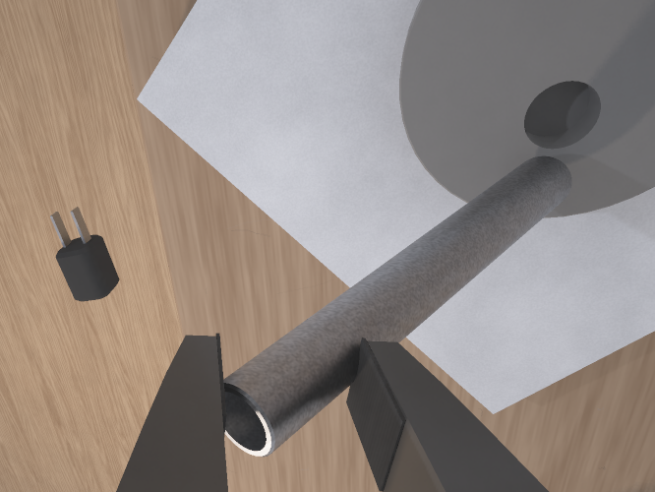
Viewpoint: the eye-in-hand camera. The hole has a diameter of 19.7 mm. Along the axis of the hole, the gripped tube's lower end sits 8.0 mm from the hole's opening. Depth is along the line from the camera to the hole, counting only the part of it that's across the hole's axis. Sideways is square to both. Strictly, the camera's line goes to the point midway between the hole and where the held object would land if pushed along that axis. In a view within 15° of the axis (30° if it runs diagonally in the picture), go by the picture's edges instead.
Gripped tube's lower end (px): (541, 183)
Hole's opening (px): (561, 115)
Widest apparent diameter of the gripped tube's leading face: 60 px
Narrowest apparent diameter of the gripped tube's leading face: 53 px
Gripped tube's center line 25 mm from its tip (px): (505, 211)
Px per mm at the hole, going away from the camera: 3.1
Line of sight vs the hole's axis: 18.1 degrees
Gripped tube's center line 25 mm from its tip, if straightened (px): (555, 213)
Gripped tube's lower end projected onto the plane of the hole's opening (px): (537, 174)

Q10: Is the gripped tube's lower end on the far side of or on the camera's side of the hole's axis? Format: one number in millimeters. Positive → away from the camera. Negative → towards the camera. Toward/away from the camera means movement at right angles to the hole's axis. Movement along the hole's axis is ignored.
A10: 12.8

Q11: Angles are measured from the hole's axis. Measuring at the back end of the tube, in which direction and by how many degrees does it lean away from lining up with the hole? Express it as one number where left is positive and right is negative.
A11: +24.1°
